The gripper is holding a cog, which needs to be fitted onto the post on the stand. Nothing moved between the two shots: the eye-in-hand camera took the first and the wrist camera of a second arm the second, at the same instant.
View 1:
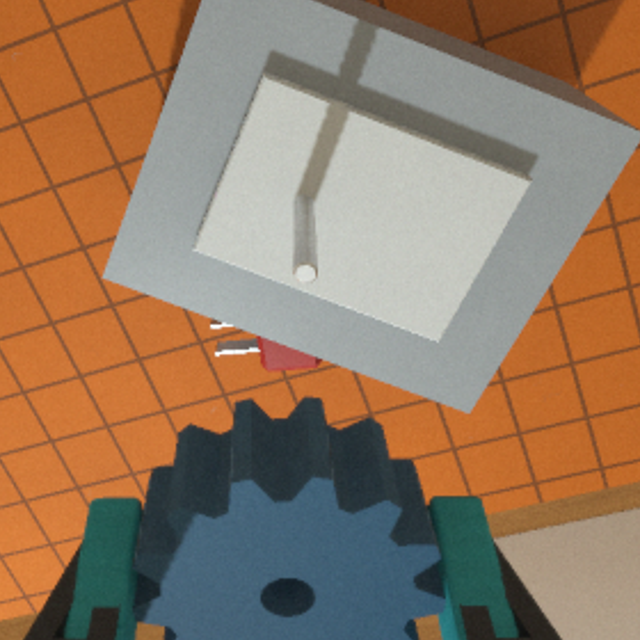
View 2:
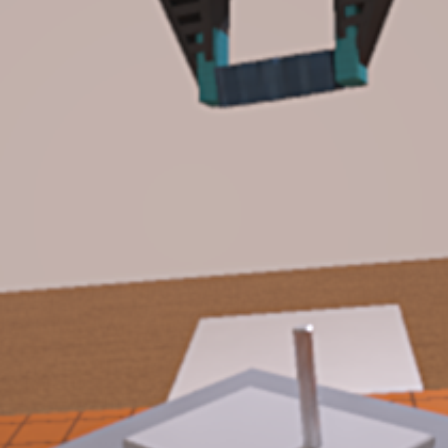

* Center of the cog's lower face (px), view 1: (283, 506)
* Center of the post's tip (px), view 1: (305, 274)
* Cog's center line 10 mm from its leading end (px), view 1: (287, 581)
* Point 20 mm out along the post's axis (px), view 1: (306, 324)
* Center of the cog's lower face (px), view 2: (282, 98)
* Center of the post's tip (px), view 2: (301, 326)
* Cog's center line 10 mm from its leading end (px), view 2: (277, 64)
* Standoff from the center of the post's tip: 7.11 cm
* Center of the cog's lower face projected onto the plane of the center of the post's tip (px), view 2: (304, 335)
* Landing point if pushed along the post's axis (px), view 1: (289, 243)
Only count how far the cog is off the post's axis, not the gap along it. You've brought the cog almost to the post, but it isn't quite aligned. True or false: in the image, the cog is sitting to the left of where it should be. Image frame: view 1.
True
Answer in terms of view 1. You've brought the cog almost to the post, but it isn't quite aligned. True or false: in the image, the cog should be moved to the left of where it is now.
False
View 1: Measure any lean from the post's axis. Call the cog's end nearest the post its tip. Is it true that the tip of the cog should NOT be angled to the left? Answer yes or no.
yes
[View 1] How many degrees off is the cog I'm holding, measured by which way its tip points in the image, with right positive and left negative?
-3.3°
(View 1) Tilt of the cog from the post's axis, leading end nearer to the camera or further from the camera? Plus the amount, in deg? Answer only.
Nearer, 1.0°
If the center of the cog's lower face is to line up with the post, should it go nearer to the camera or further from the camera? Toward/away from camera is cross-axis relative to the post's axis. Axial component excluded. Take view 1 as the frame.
Further
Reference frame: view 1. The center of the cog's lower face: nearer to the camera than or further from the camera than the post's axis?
Nearer
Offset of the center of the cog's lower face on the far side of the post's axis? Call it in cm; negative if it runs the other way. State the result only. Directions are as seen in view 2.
-0.91
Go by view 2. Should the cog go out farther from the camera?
Yes
